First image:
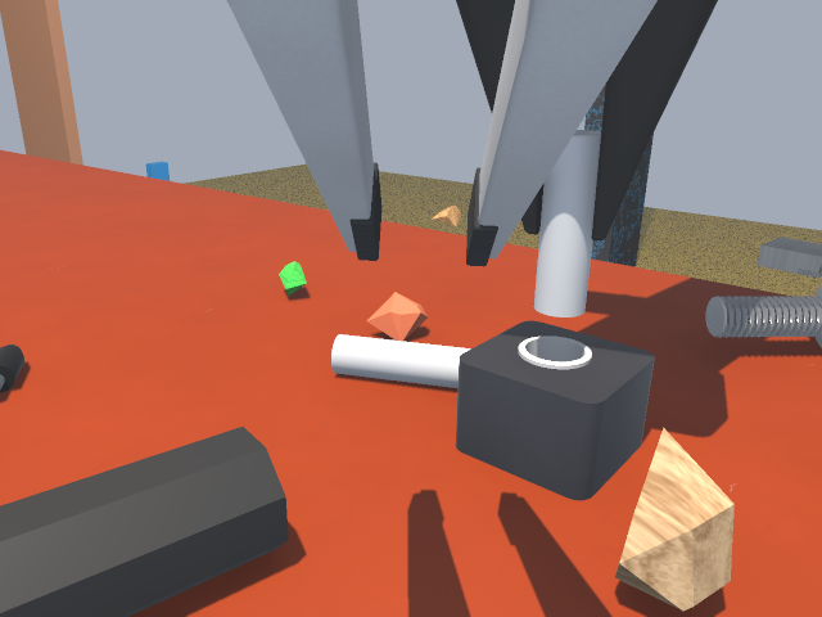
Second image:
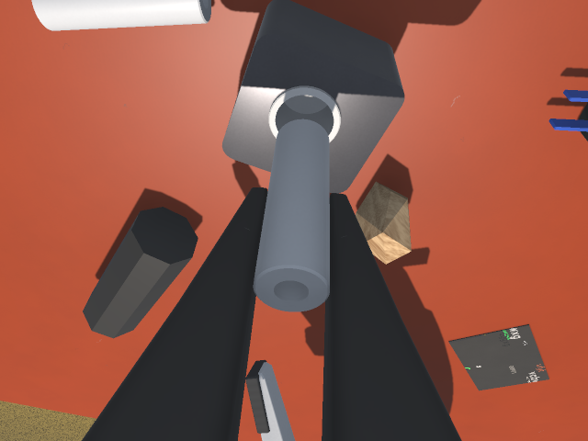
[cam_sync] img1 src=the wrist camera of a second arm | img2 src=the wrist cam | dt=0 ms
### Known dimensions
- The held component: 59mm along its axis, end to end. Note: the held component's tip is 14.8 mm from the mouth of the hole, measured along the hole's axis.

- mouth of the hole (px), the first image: (555, 349)
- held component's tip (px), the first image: (559, 308)
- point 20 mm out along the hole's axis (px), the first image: (560, 295)
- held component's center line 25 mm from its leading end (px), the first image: (566, 237)
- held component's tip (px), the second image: (302, 142)
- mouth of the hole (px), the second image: (304, 121)
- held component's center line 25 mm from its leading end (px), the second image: (298, 192)
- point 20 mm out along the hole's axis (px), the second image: (301, 155)
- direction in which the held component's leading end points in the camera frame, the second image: [0.07, -0.69, 0.72]
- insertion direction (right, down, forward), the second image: [0.07, -0.69, 0.72]
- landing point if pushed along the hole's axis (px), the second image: (304, 118)
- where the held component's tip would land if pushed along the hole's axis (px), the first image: (555, 347)

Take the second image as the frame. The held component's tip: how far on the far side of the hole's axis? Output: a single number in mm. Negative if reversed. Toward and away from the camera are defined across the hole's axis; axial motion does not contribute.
-1.3

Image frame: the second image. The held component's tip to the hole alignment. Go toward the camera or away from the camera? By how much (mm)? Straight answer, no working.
away, 1.3 mm
